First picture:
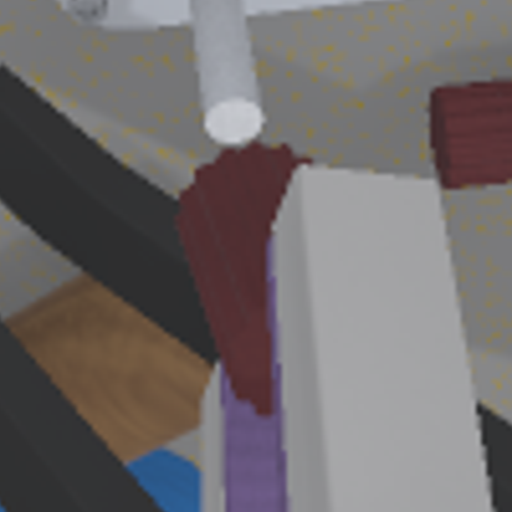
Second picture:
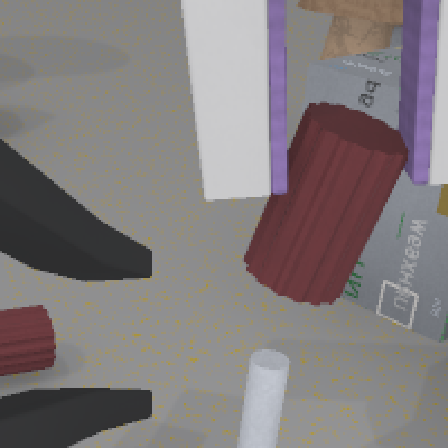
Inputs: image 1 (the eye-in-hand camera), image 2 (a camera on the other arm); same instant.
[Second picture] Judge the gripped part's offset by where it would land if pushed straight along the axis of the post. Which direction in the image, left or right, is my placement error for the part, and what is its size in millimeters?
Right, 1.2 mm
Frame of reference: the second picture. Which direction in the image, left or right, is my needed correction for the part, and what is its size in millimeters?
Left, 1.2 mm
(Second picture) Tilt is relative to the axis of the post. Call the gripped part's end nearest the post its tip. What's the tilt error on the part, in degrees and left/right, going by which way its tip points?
14° left
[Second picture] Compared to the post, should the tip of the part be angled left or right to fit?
Right.
